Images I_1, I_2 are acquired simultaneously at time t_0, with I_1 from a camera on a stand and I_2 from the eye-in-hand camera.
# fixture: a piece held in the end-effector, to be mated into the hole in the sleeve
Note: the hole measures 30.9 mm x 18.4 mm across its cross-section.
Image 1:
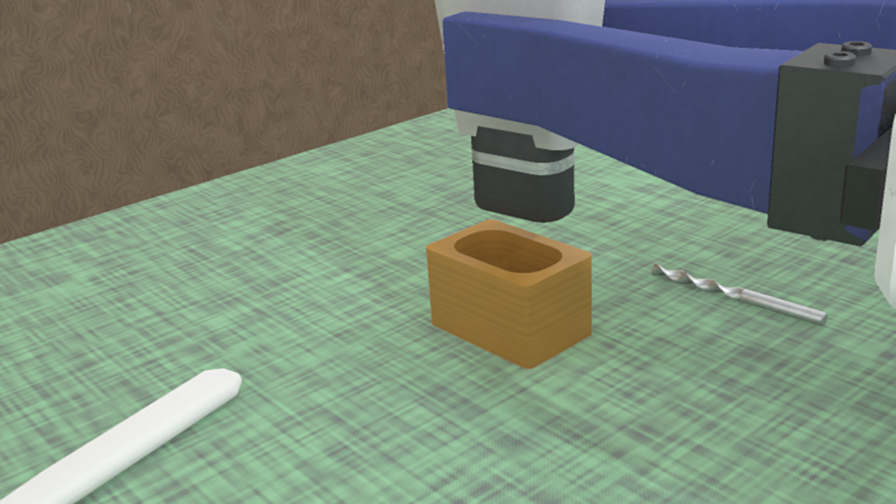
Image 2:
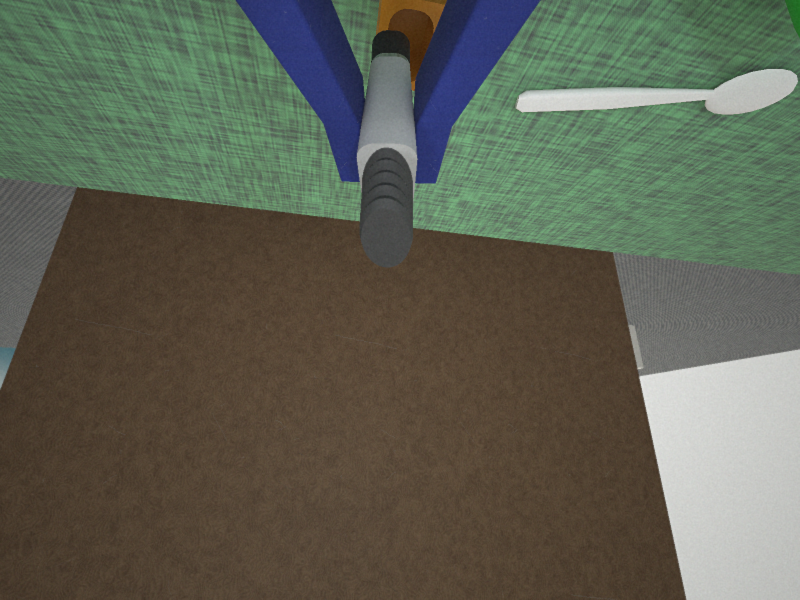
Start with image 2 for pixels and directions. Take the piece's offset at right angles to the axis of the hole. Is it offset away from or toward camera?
Toward

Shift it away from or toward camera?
Away

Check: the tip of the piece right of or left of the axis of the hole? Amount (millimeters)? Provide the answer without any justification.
left, 7 mm

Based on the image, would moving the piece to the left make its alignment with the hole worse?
Yes

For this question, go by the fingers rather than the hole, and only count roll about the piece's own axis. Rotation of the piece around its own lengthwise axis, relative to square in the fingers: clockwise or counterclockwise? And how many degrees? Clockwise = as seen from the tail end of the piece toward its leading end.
0 degrees

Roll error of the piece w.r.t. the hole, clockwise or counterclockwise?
counterclockwise

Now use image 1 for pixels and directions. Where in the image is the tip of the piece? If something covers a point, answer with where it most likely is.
[523, 207]

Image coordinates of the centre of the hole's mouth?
[507, 250]

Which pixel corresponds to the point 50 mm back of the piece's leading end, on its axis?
[517, 16]

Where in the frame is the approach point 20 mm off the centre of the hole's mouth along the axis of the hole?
[504, 179]

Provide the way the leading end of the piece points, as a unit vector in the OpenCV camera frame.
[0.06, 0.91, 0.41]

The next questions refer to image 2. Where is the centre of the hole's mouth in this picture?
[407, 49]

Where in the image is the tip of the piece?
[391, 63]

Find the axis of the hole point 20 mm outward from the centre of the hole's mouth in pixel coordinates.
[407, 83]

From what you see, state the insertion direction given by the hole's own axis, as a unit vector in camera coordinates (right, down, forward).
[0.01, -0.94, 0.34]

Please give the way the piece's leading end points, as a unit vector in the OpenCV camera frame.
[0.01, -0.94, 0.34]

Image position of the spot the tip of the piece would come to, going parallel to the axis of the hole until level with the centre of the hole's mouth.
[391, 45]

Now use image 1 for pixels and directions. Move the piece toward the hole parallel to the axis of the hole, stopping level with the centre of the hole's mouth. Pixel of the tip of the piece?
[525, 242]

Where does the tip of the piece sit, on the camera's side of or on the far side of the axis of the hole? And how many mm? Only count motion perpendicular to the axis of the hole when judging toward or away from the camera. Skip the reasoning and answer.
far side, 5 mm

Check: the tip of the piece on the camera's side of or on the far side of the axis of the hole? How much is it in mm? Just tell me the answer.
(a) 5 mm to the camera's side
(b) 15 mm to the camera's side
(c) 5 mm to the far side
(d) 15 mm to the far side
c
